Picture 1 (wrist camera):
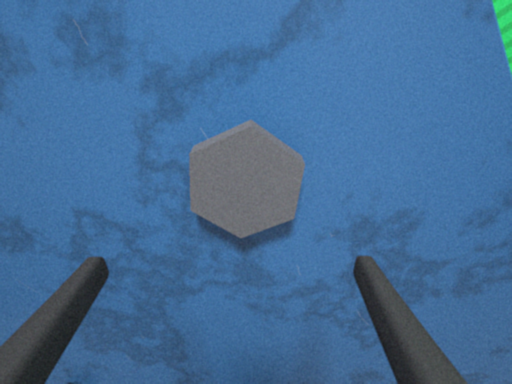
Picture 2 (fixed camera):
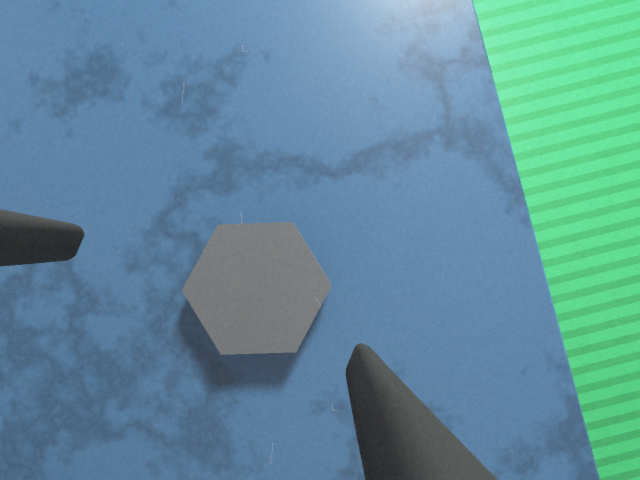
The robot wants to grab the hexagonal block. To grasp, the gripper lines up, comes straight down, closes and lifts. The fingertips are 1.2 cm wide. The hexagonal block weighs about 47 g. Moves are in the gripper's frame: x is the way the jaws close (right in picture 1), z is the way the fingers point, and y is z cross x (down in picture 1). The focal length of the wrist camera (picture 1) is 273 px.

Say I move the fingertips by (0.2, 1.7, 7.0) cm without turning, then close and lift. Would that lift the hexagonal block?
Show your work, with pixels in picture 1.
Open fingertips: (168, 206) and (318, 205)
Their height above the table: 0.9 cm
Way in: clear.
The fingers overlap it by 0.5 cm from their tips.
Width at the pads: 6.6 cm
Once gripped, the pads press on it head-on.
Weight: about 47 g
Center of mass: (245, 183), 1.6 cm horizontally from the middle of where it's gripped
The pads can hold that.
Answer: Yes.
